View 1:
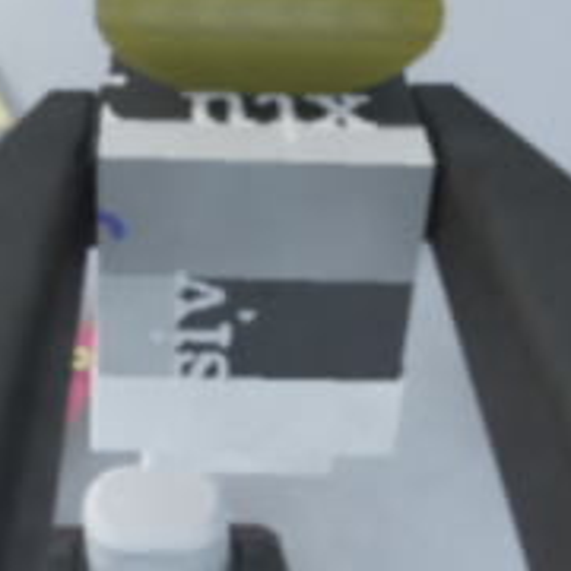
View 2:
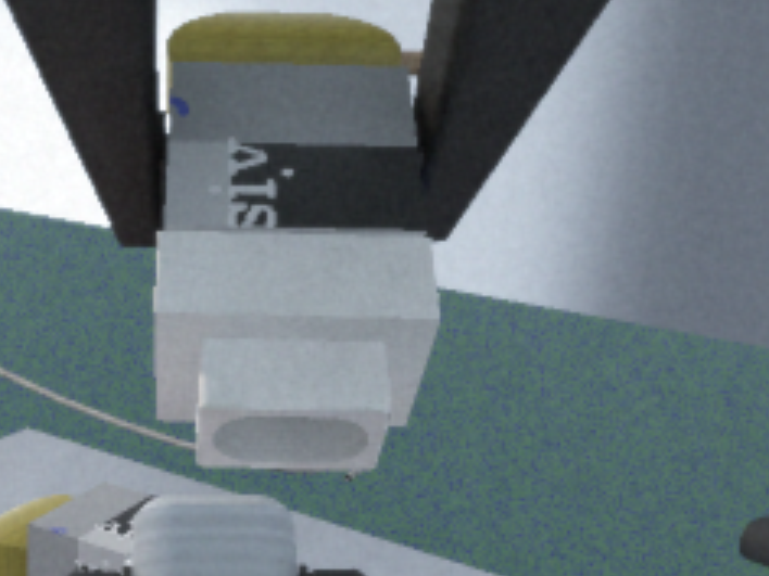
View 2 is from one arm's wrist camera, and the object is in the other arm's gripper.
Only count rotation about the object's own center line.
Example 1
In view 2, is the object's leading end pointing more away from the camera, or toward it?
toward
